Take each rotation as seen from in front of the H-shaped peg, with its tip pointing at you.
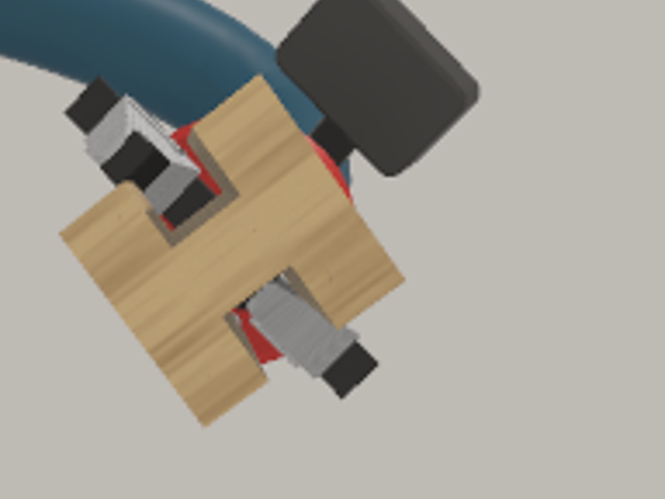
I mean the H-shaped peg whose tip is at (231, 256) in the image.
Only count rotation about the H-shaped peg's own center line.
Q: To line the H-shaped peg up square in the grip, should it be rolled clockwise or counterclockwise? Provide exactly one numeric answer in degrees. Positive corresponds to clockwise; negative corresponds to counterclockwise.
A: -8
